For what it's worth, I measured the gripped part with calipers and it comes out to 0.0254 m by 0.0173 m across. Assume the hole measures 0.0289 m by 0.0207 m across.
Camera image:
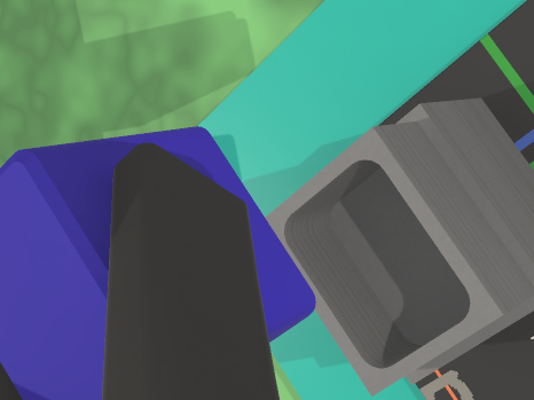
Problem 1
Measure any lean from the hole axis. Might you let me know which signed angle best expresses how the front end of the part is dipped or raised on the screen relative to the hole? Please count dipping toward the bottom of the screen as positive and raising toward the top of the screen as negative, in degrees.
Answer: -2°
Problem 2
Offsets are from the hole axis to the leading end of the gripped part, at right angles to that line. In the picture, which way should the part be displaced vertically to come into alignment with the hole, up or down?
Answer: Down
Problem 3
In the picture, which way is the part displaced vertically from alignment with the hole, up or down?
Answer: Up
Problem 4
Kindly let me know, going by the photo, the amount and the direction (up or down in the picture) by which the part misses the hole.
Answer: Up, 9 mm
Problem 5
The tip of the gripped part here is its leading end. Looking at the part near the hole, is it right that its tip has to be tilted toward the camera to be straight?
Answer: Yes
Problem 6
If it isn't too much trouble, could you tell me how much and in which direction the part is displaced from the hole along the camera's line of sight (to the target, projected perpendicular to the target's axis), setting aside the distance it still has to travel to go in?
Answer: 3 mm toward the camera
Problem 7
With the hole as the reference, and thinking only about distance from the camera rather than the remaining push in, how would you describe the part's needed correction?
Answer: Further from the camera
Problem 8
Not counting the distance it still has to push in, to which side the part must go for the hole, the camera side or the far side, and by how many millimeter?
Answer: To the far side, 3 mm.
